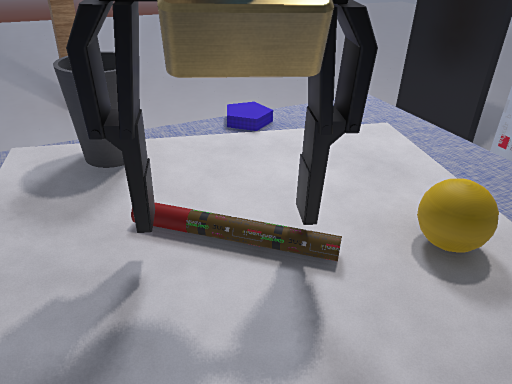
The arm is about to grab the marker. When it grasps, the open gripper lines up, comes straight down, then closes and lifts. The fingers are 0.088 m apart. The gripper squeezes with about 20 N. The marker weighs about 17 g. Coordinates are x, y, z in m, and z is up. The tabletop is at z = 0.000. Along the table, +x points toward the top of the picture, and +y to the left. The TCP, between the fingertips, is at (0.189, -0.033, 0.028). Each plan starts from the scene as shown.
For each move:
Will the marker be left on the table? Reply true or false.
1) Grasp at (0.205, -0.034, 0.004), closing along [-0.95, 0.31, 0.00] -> false
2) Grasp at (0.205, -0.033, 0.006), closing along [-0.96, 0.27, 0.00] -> false
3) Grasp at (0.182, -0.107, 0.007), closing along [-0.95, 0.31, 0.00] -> false
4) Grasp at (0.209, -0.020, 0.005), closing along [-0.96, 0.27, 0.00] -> false
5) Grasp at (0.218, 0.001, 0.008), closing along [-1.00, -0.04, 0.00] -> false
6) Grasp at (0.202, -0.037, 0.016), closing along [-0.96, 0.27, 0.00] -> true
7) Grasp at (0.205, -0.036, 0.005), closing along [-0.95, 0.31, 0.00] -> false
